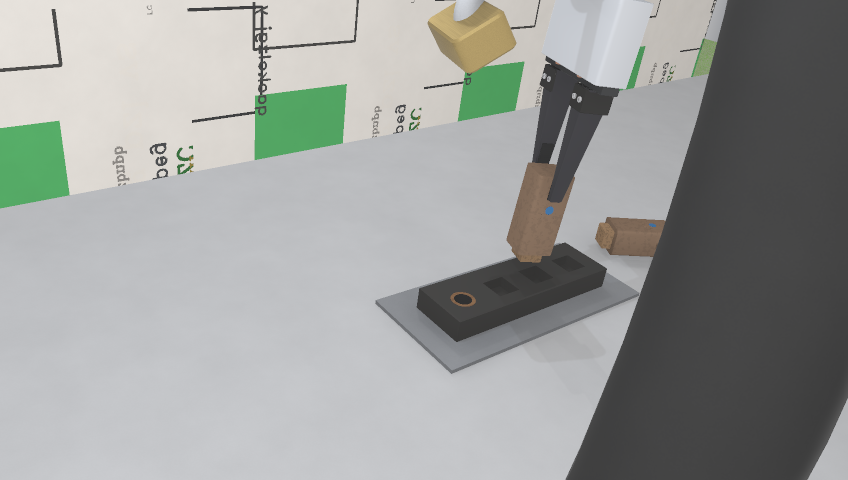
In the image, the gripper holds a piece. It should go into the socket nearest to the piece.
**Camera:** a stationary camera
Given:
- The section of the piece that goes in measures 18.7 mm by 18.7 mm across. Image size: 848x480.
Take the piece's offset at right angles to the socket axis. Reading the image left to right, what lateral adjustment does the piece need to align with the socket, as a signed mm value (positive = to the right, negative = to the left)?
+11.7 mm
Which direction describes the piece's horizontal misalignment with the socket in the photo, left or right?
Left
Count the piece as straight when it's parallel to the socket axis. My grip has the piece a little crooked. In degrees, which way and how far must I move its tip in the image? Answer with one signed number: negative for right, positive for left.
-3.6°
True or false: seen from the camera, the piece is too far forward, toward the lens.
False
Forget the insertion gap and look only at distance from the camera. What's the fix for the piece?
Move it toward the camera.
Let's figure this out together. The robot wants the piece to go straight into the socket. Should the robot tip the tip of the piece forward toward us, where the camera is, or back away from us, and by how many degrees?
Back away from us, 3.3 degrees.
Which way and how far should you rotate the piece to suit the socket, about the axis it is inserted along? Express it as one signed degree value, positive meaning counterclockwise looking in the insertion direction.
+19.9°
